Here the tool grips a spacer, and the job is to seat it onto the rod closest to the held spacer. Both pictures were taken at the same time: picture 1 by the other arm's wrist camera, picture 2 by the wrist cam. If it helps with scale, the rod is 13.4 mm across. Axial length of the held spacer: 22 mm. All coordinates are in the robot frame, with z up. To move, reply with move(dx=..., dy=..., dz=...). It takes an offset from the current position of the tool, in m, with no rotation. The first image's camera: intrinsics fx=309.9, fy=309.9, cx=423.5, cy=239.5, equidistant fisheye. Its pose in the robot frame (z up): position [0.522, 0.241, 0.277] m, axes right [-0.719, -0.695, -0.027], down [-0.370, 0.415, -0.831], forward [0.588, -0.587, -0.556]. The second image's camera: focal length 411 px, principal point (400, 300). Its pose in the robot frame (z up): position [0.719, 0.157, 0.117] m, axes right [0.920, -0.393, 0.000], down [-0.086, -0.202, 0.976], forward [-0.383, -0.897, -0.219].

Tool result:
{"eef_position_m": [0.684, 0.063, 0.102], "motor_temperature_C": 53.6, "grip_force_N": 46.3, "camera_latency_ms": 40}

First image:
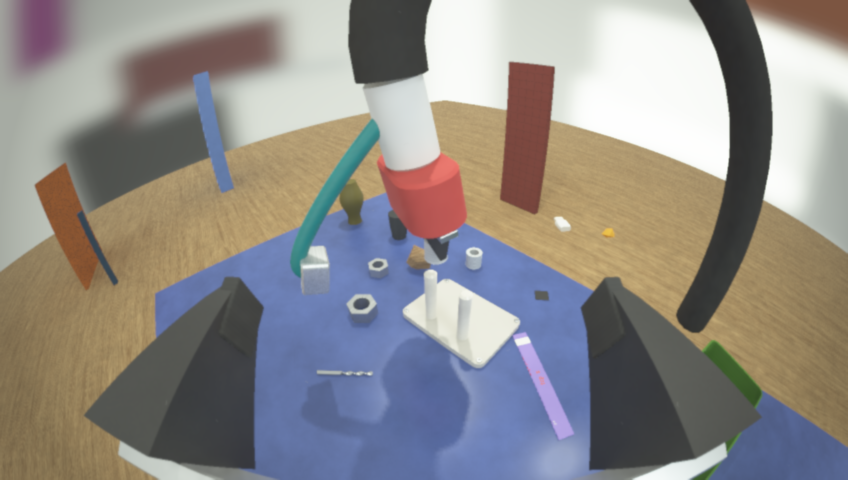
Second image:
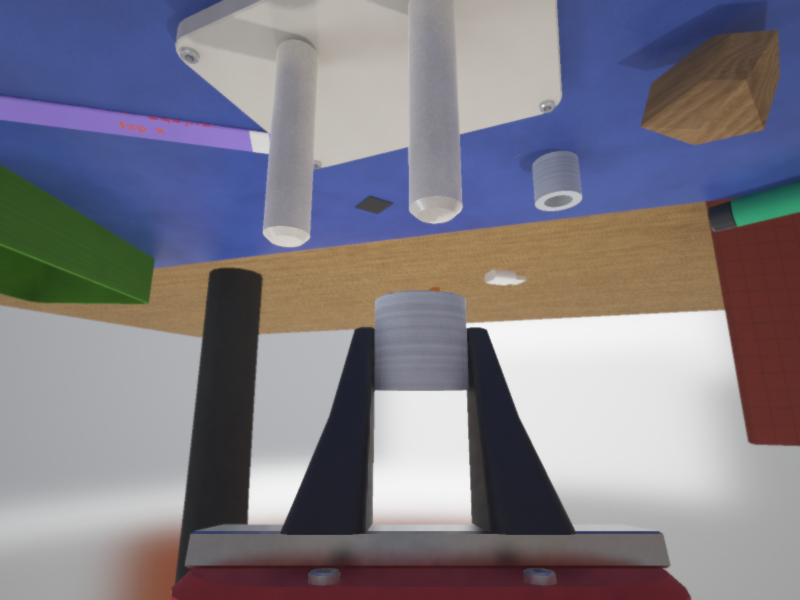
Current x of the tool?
0.684
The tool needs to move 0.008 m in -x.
move(dx=-0.008, dy=0.000, dz=0.000)
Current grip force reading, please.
46.3 N
